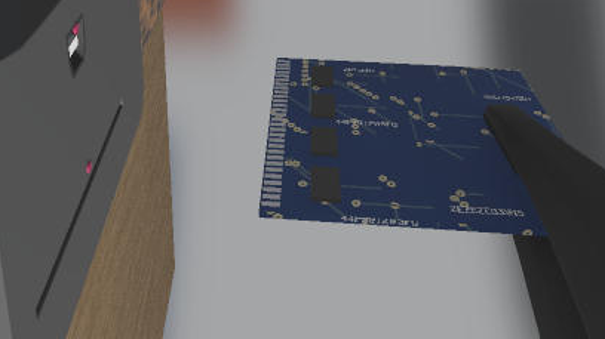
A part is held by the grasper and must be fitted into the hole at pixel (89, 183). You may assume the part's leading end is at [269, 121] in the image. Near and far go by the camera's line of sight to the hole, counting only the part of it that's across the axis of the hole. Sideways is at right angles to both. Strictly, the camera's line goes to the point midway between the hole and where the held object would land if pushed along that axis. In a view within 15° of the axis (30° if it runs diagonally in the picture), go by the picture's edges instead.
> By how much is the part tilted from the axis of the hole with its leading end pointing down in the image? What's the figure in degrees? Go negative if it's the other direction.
-3
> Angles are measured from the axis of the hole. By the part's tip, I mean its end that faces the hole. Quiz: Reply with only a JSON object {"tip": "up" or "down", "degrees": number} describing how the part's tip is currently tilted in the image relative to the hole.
{"tip": "up", "degrees": 3}
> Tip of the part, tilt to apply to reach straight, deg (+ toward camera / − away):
3°
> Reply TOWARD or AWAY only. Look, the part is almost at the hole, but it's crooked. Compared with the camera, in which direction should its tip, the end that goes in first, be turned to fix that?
TOWARD
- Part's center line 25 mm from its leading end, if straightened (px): [372, 121]
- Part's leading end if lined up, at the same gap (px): [270, 182]
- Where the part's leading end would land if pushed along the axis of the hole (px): [112, 122]
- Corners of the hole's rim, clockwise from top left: [121, 100], [122, 106], [39, 314], [37, 305]
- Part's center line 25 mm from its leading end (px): [373, 127]
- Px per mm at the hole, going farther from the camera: 1.3
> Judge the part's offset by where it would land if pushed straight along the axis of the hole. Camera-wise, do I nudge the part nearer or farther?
nearer
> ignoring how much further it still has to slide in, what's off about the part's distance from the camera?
it's too far
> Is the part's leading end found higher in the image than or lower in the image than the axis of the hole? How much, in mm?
12.8 mm higher
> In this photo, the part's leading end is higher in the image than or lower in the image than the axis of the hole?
Higher
